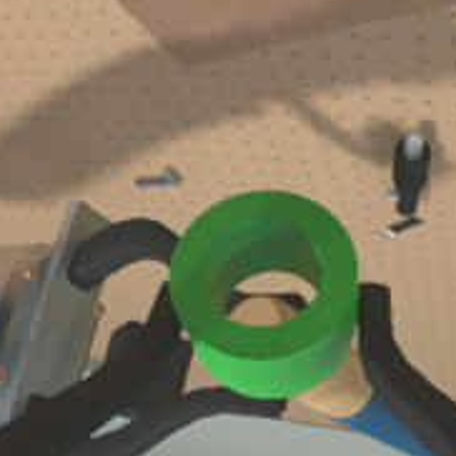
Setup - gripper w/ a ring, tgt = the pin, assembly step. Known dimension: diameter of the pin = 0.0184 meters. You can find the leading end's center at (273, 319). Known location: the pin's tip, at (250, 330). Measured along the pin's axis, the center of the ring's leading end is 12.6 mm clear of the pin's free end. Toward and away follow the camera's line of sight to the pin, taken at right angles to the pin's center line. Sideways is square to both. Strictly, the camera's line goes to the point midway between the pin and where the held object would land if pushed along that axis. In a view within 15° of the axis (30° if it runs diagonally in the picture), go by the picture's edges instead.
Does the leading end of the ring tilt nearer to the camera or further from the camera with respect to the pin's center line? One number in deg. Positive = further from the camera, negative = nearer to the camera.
27
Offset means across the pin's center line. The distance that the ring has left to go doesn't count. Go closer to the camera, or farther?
Farther.
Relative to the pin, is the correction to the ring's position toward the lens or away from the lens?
Away from the lens
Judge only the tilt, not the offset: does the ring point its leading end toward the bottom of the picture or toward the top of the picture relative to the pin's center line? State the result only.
down
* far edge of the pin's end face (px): (229, 317)
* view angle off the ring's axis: 24 degrees
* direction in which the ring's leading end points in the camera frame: [-0.03, 0.46, 0.89]
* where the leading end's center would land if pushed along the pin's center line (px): (308, 341)
